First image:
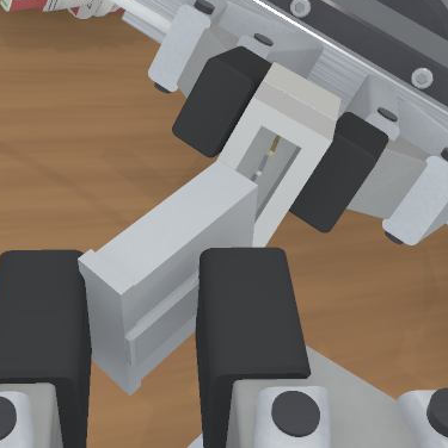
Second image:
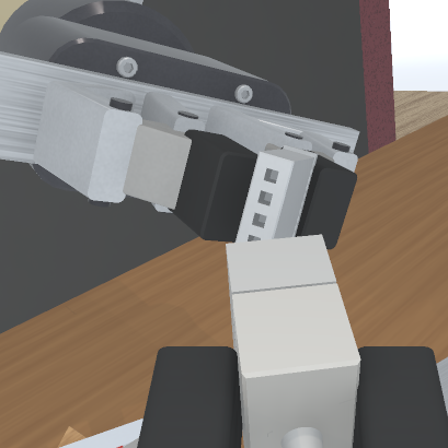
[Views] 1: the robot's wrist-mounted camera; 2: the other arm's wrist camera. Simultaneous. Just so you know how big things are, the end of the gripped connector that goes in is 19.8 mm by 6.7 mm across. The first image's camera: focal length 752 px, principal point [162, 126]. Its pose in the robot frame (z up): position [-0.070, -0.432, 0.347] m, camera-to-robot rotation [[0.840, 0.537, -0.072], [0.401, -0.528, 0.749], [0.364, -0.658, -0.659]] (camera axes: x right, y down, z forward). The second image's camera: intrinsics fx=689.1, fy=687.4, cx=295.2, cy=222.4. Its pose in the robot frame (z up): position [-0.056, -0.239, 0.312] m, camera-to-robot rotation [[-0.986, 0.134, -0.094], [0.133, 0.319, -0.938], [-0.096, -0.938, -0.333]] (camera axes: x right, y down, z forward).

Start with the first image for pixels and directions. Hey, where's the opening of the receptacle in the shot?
[251, 186]

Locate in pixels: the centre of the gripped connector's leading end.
[235, 222]

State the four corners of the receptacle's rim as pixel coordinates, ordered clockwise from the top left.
[261, 125], [301, 148], [242, 244], [204, 222]

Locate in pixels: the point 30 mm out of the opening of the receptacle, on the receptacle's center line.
[213, 274]

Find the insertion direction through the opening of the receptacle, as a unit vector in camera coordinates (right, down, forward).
[0.27, -0.30, 0.91]

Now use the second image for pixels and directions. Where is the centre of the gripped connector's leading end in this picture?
[262, 209]

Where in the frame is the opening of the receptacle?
[275, 306]

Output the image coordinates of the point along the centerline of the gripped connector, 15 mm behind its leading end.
[279, 201]

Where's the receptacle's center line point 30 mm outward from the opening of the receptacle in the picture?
[255, 200]

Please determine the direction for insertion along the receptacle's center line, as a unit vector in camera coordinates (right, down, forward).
[0.16, 0.59, -0.79]

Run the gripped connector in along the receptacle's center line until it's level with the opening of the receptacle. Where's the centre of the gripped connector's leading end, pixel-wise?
[278, 288]

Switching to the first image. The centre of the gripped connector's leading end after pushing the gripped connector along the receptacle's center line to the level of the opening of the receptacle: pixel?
[260, 166]

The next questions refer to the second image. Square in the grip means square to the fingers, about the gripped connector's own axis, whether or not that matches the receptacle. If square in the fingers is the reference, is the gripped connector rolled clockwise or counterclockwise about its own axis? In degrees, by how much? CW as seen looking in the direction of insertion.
Counterclockwise, 2°

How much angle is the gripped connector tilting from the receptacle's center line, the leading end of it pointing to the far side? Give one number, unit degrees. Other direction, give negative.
-32

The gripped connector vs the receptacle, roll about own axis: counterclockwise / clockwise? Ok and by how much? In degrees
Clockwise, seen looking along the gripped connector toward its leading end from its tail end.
Counterclockwise, 15°

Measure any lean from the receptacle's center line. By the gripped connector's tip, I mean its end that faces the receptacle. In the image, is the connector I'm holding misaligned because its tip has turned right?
No

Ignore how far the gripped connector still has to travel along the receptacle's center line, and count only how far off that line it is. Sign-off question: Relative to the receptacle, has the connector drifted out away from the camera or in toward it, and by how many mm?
In toward the camera, 3.7 mm

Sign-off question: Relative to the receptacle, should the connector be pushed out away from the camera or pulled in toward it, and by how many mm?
Out away from the camera, 3.7 mm
